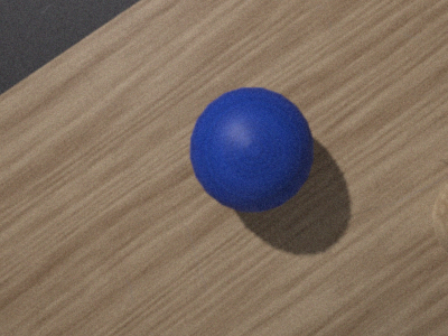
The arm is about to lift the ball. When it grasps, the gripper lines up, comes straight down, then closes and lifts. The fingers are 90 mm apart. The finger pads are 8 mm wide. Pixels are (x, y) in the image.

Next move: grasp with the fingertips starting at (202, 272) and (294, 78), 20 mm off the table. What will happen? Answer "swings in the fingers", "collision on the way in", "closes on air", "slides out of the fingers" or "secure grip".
secure grip
